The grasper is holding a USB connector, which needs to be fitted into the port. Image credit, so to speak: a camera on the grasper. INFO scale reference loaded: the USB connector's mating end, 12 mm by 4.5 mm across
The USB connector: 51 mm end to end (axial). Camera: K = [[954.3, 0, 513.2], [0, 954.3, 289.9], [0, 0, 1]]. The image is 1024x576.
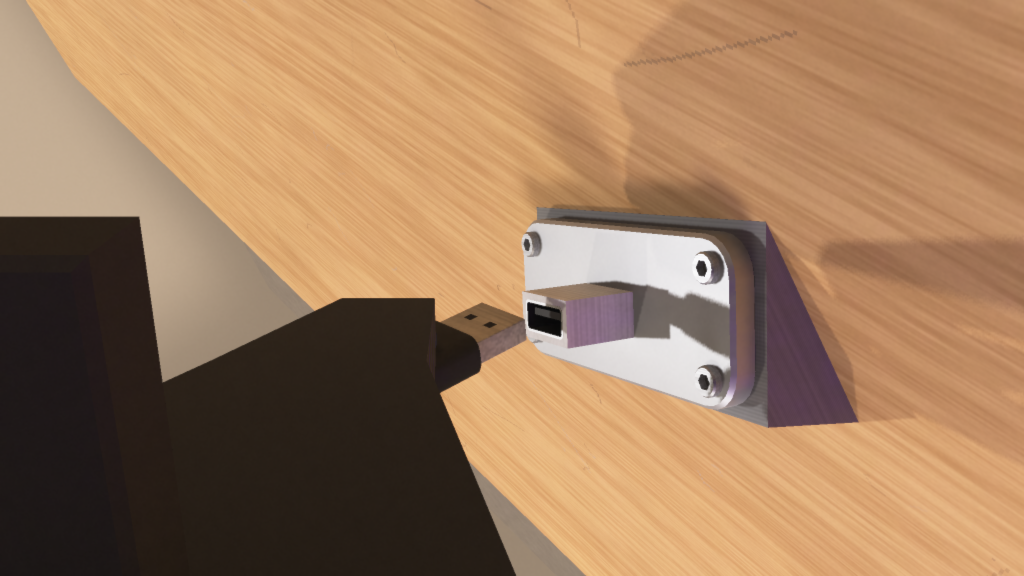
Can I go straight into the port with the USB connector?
Not yet. Swing the USB connector's rear end 14.7° toward the top of the picture and 9.6° away from the viewer, pivoting on its leading end. Twist it 11.5° anticlockwise, as seen from its rear end. Shift the USB connector 0.8 mm toward the bottom of the picture and 0.7 mm toward the viewer. Then push it straight in.
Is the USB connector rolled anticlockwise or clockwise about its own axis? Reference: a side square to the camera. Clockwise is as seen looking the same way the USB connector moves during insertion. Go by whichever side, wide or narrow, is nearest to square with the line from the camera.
clockwise
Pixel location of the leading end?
(504, 320)
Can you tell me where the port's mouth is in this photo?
(544, 318)
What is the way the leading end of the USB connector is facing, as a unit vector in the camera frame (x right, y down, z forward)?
[0.73, -0.34, 0.59]
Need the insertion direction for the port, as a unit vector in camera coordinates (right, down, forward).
[0.88, -0.11, 0.46]
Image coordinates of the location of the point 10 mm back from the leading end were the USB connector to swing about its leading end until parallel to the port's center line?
(455, 327)
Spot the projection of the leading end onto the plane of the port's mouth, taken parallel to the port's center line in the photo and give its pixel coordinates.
(541, 315)
